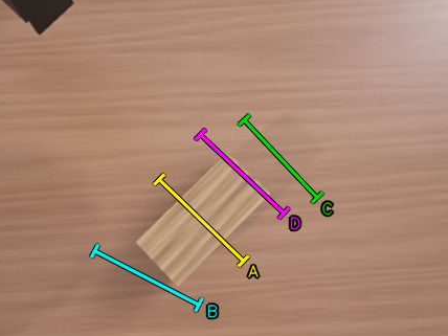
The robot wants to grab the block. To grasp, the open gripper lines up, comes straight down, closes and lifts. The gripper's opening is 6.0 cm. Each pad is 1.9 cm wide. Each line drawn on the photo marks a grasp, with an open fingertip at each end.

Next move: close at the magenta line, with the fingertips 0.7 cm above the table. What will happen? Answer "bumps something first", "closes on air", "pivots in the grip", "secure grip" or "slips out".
secure grip
